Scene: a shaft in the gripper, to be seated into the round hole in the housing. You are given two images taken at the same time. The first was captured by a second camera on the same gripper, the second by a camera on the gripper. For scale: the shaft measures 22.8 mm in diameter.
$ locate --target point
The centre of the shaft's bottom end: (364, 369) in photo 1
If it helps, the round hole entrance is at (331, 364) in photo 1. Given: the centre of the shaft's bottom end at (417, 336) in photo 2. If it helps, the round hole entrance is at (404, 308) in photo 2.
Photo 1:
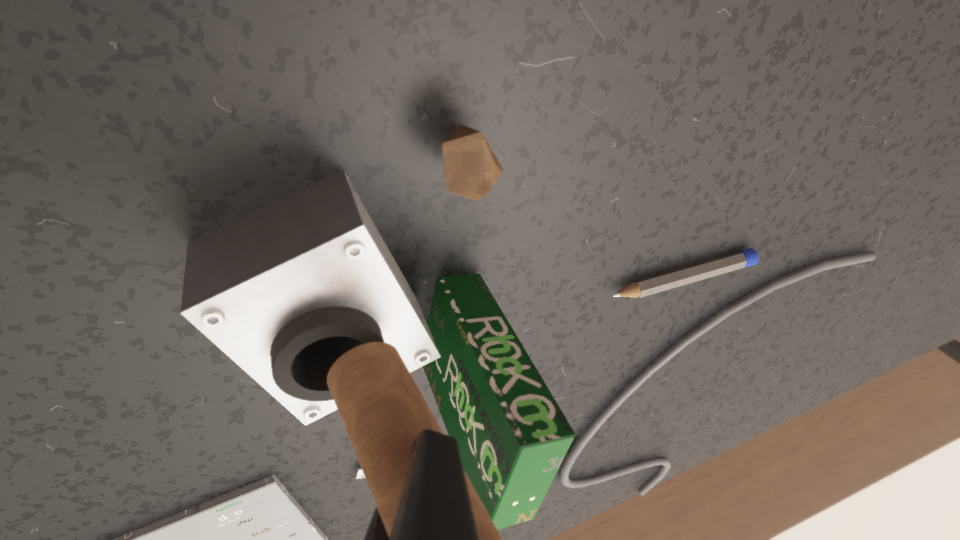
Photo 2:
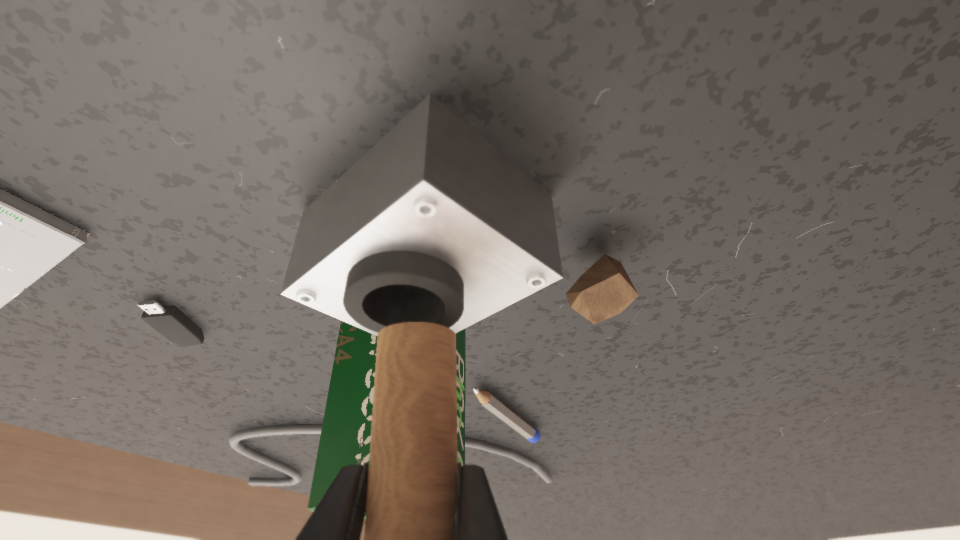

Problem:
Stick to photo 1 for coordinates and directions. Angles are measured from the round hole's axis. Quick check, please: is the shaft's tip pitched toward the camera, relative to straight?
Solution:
Yes
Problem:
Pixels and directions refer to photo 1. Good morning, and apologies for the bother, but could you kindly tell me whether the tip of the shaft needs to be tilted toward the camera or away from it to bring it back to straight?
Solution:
Away
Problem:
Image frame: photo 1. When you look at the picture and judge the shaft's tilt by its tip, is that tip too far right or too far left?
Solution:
The tip is too far left.
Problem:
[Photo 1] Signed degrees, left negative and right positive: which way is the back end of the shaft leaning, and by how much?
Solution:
+8°
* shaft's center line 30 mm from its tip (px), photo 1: (403, 450)
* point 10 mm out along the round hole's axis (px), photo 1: (336, 389)
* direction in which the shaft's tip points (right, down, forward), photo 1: [-0.49, -0.59, 0.64]
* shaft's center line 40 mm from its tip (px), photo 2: (413, 485)
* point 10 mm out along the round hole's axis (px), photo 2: (401, 339)
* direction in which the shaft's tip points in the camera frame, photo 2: [-0.03, -0.88, 0.47]
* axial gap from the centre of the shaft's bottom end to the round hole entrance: 5 mm
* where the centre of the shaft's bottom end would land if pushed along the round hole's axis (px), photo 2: (418, 323)
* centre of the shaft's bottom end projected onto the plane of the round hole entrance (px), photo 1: (361, 358)
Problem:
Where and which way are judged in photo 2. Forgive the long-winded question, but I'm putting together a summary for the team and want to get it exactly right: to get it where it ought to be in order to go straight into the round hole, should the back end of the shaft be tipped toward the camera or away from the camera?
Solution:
Toward
